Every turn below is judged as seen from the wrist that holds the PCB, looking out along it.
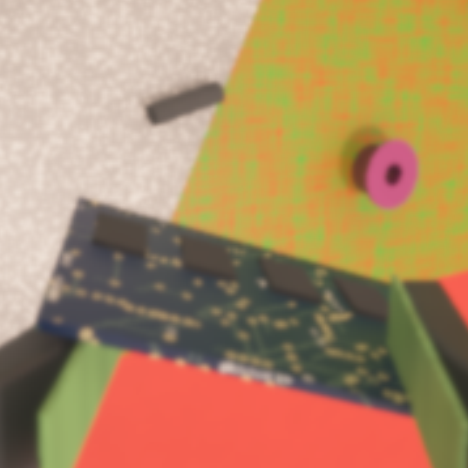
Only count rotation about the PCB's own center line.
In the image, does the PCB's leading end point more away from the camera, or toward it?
away
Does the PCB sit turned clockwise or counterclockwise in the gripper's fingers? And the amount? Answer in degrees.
17.0 degrees clockwise
